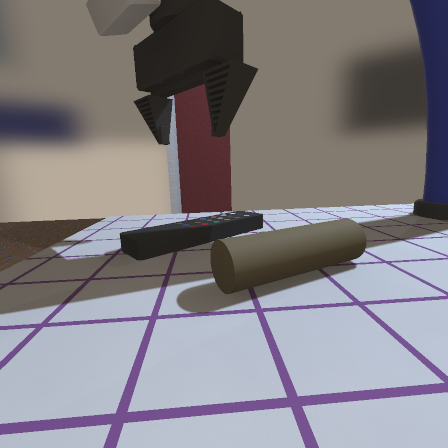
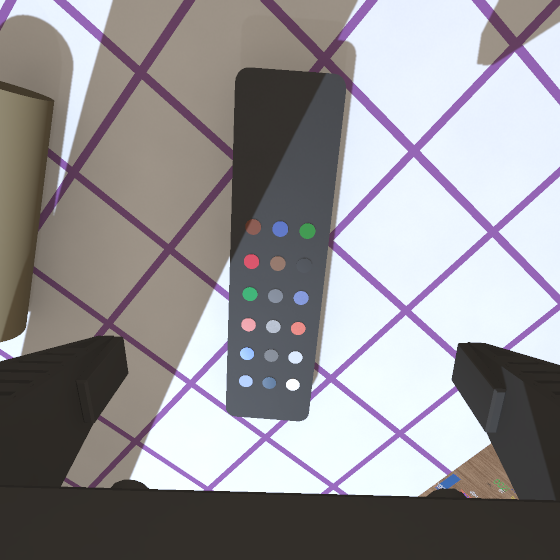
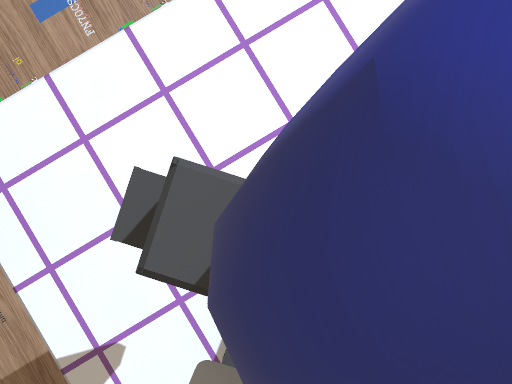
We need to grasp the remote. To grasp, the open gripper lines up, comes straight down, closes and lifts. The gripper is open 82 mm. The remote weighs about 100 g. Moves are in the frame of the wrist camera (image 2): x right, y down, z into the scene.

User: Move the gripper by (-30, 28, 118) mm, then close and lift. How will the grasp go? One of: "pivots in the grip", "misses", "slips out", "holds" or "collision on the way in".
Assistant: collision on the way in
